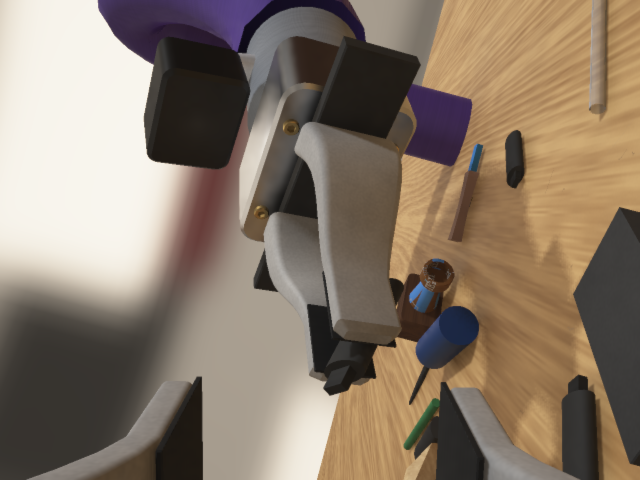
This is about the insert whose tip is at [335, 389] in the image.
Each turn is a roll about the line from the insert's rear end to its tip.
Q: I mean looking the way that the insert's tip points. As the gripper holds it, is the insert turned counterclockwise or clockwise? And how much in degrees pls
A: Counterclockwise, 29°
